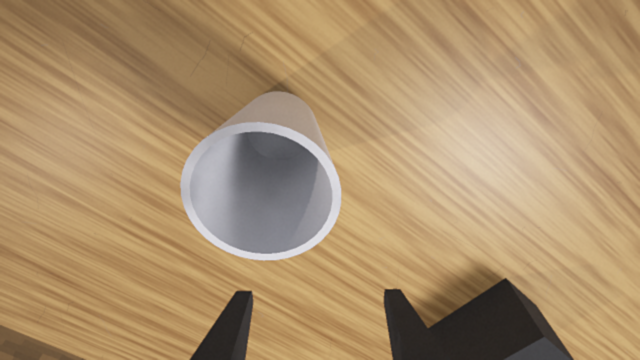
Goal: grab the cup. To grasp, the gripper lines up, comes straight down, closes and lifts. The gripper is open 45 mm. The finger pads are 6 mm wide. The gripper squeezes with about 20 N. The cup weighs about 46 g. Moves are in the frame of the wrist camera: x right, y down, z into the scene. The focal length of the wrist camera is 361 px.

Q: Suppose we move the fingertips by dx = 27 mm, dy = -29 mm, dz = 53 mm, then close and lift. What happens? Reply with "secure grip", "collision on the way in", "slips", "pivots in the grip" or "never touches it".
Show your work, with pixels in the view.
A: Open fingertips: (328, 201) and (419, 200)
Their height above the table: 54 mm
Way in: a finger hits the cup at (322, 238).
Answer: collision on the way in

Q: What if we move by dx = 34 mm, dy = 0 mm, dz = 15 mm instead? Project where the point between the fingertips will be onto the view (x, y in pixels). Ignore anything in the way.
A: (406, 282)

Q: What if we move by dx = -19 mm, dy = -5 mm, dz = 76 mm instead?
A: (285, 241)
